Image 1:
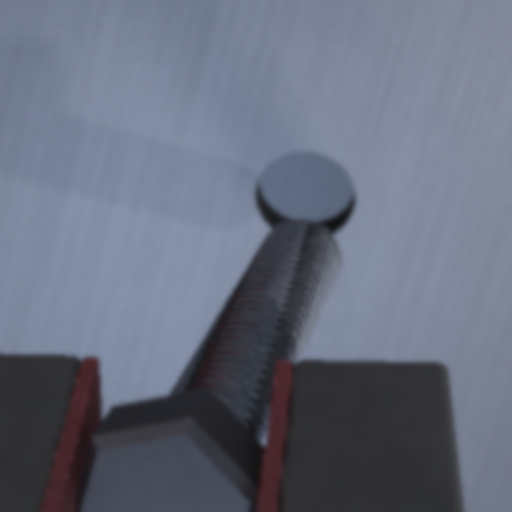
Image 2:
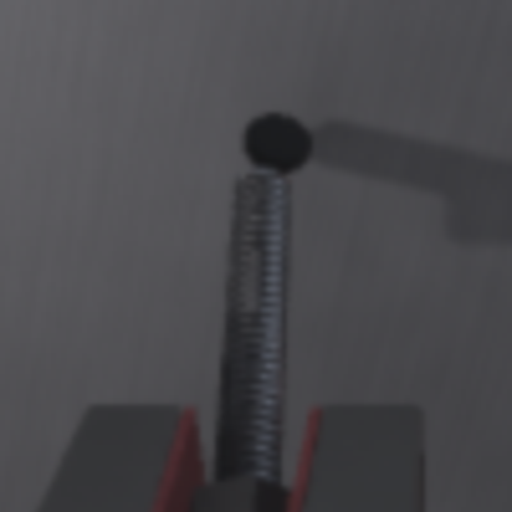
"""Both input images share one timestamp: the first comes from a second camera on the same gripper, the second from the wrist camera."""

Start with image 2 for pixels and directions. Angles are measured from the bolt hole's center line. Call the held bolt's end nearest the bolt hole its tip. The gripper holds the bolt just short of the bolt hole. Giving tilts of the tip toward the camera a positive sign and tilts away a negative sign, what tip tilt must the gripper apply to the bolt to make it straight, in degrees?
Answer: -10°

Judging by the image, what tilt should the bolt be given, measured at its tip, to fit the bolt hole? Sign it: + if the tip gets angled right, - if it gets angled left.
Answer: 9°

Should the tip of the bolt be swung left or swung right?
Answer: It should be swung right.
